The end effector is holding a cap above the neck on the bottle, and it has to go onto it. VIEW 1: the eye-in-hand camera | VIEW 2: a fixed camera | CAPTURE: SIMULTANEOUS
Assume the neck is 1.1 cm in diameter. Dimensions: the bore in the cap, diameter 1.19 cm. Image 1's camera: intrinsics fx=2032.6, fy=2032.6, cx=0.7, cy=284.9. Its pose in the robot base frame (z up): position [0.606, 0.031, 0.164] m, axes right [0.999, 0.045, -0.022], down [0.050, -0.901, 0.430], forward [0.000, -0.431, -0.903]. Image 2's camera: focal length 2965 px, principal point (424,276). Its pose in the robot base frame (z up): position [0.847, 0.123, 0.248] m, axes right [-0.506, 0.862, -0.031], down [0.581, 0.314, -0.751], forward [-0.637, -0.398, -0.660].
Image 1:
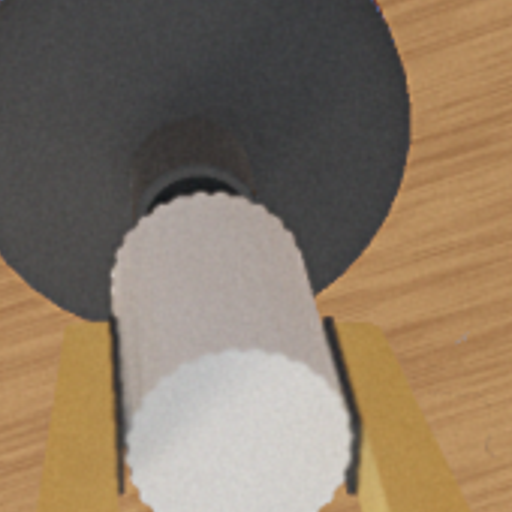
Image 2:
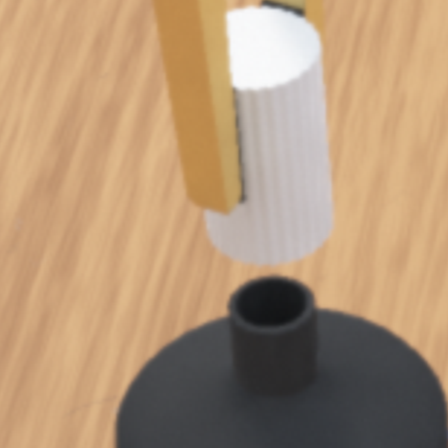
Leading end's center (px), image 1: (207,280)
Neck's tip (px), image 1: (197,223)
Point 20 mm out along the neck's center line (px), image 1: (214,327)
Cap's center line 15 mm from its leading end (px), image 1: (223,367)
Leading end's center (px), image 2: (270,223)
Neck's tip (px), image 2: (271,303)
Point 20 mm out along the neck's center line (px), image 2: (260,179)
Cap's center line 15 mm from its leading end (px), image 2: (261,127)
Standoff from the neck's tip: 13.3 mm
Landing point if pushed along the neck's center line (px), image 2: (277,304)
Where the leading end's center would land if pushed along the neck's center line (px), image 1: (196,215)

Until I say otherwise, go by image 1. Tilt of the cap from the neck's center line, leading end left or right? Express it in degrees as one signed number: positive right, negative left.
-1

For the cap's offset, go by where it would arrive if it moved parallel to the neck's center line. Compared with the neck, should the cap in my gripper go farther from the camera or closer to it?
It should go farther from the camera.

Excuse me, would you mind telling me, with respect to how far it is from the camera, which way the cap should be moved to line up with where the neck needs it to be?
Farther from the camera

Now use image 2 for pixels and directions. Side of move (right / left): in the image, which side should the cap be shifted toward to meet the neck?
Left

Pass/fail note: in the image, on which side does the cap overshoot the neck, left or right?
Right
